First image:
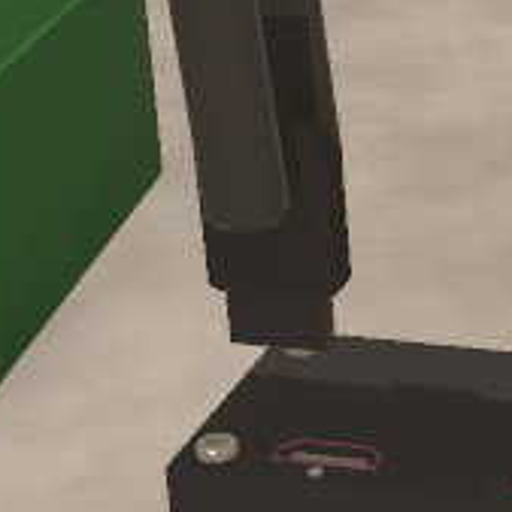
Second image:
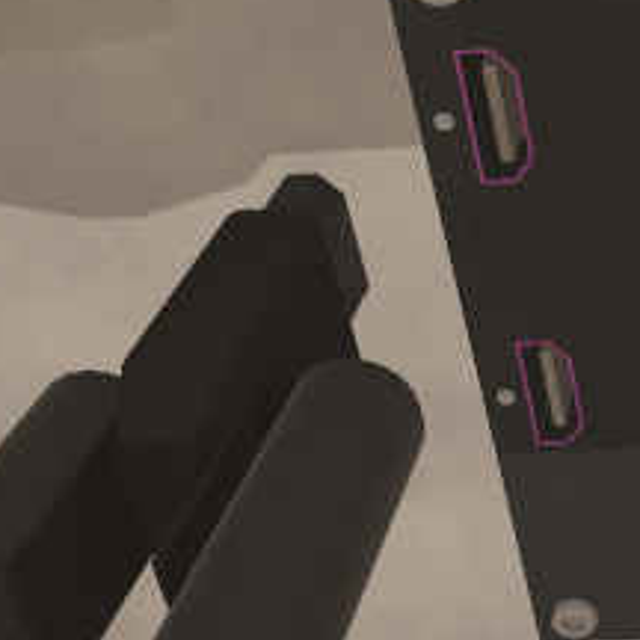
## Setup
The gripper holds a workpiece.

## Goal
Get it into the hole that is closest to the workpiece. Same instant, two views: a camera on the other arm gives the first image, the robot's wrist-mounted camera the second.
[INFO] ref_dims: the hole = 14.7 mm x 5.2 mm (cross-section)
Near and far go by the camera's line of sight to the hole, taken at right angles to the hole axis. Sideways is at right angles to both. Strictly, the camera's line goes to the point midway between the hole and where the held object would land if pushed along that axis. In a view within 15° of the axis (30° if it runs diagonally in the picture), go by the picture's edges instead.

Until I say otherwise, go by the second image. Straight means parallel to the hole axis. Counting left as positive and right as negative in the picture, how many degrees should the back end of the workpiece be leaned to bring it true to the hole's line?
-2°

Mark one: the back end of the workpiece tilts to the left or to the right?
left

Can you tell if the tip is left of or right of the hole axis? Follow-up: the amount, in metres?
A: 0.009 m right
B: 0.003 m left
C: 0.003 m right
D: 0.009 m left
D
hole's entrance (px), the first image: [329, 454]
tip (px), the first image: [286, 341]
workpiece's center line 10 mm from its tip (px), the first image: [279, 275]
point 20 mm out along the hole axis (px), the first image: [320, 331]
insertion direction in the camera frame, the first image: [-0.02, 0.93, 0.37]
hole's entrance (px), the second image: [496, 117]
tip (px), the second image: [333, 240]
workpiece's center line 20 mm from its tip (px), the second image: [250, 383]
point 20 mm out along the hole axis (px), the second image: [456, 221]
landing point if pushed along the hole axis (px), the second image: [397, 115]
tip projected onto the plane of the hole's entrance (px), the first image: [297, 489]

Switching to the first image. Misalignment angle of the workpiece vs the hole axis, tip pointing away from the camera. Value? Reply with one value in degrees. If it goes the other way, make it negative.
2
